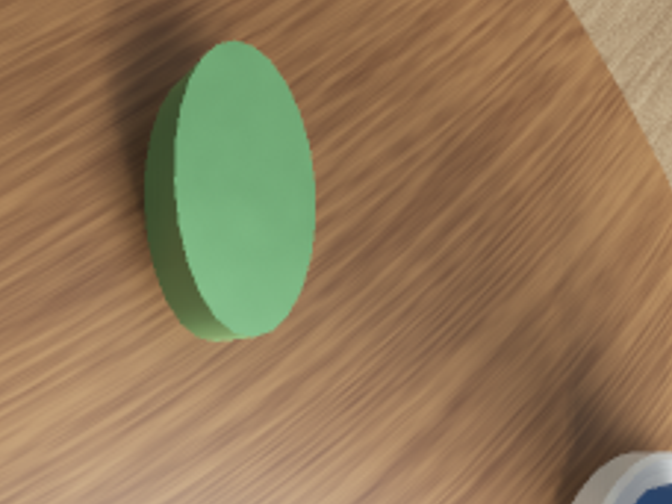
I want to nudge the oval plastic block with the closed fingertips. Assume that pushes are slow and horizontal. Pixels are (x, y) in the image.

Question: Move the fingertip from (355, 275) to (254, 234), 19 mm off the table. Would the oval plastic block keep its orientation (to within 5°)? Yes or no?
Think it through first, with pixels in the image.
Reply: In the image, it goes mostly left.
The center of mass is at (228, 193). Projected to the push's height, it's at (233, 190).
The push's line passes below the center of mass.
Pushing left, below the center of mass, turns it clockwise.
Answer: No
